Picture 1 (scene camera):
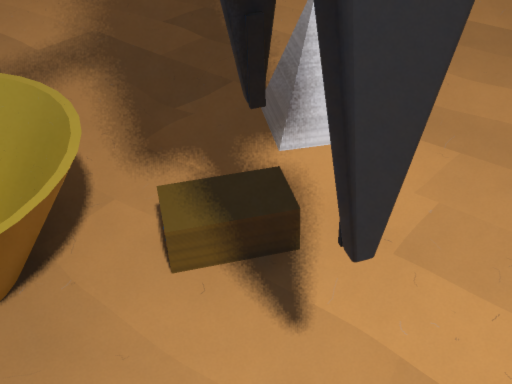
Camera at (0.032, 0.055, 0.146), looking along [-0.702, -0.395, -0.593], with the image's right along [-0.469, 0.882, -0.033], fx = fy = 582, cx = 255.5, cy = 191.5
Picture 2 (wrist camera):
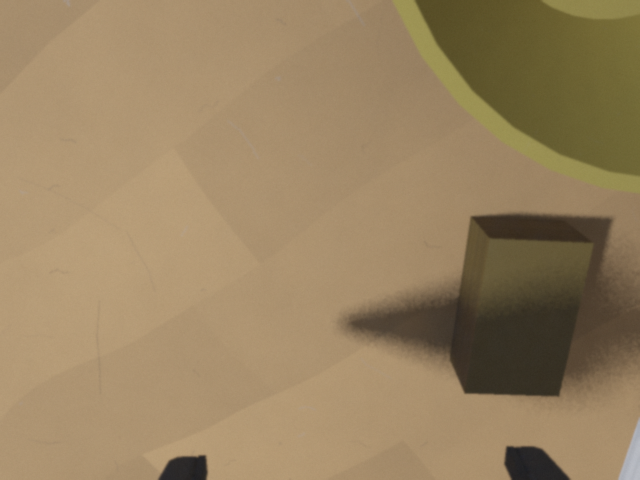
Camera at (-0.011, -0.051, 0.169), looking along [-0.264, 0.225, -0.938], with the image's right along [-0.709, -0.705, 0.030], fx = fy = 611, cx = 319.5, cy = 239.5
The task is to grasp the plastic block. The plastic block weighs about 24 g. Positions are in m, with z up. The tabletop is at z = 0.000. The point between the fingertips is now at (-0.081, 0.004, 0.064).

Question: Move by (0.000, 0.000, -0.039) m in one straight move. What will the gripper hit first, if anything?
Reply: Nothing
